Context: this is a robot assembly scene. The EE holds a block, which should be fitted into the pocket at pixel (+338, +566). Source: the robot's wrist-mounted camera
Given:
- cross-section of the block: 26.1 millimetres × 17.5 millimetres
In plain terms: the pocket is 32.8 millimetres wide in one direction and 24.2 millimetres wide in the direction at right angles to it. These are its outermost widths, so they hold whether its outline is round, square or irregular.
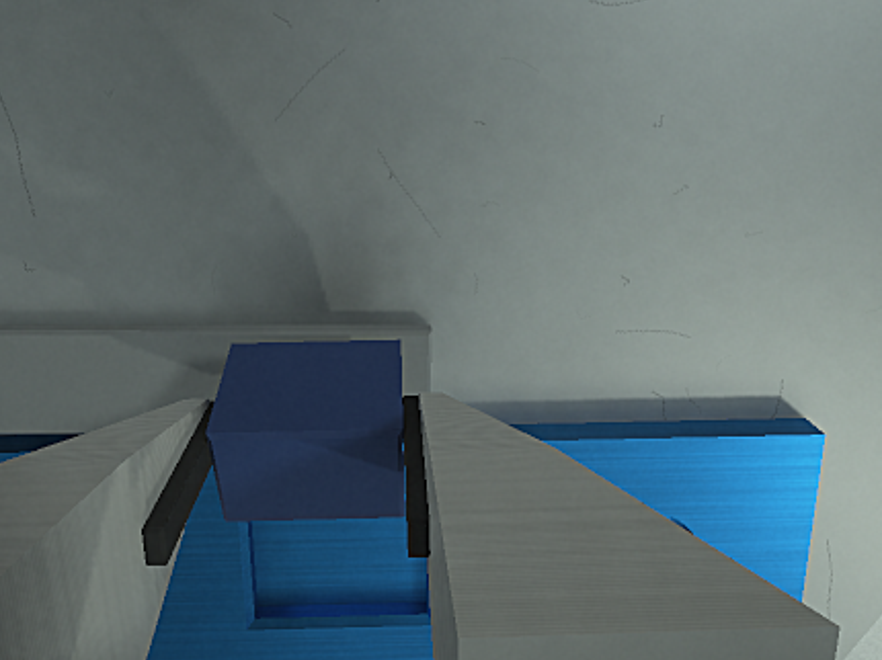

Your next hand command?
Tilt the block's tail end 3° left and 17° toward the camera, pivoting on its leading end. Shift the block 7.5 mm right and 39.5 mm away from the camera. Then guide it straight in.
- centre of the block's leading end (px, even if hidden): [320, 381]
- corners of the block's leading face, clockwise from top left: [237, 344], [396, 340], [398, 416], [250, 419]
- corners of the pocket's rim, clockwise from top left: [244, 510], [426, 505], [427, 619], [253, 623]
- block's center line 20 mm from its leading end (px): [309, 477]
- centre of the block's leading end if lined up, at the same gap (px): [335, 594]
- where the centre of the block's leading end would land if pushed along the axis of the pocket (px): [325, 363]
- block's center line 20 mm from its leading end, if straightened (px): [307, 441]
